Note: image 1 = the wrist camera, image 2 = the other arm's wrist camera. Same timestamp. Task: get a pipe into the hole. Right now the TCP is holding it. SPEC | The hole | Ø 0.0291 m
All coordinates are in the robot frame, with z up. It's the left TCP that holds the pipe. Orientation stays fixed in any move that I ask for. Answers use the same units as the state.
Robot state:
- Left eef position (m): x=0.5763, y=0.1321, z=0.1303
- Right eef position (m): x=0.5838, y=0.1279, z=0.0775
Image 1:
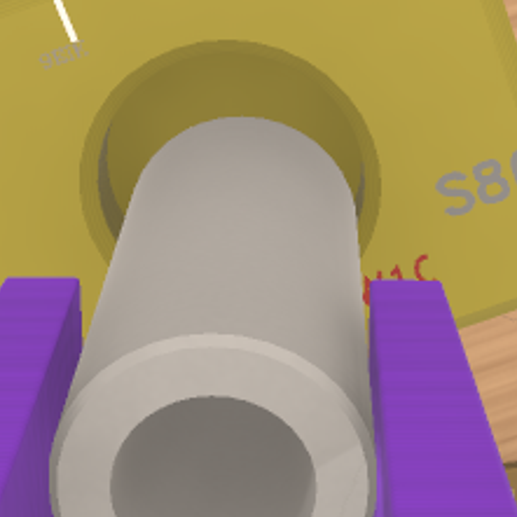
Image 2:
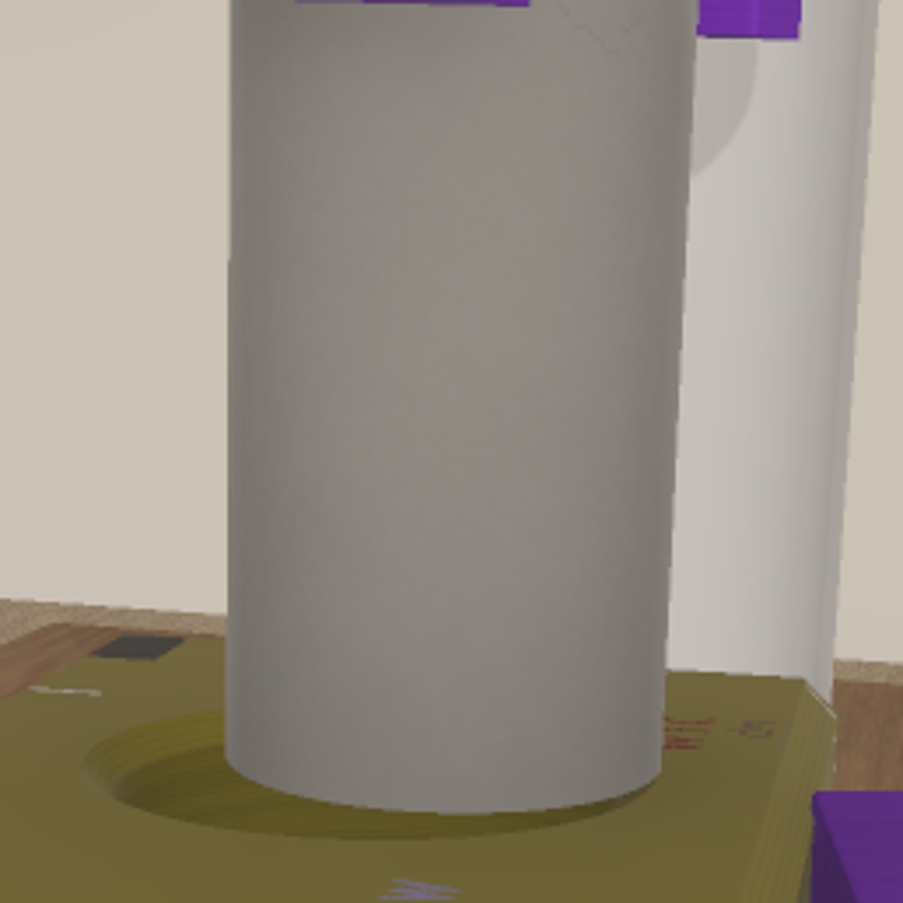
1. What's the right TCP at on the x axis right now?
0.5838 m
